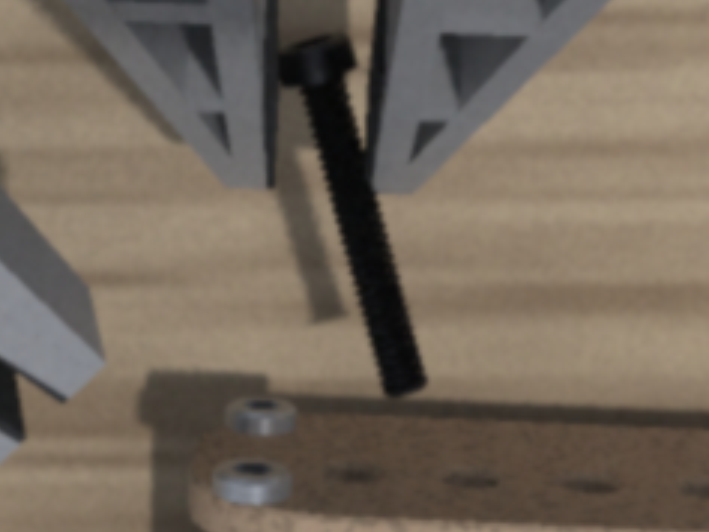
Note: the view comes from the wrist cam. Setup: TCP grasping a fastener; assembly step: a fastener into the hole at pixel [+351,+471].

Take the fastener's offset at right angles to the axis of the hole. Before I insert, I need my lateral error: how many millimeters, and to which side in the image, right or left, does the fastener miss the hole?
4 mm, right

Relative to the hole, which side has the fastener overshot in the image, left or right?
Right

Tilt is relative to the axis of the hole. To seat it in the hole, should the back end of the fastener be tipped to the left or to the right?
right

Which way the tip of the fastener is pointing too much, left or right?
It points too much to the right.

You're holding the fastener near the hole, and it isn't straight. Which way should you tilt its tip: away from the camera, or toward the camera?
toward

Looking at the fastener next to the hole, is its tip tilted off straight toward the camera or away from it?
Its tip is tilted off away from the camera.

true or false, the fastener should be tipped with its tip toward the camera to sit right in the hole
true
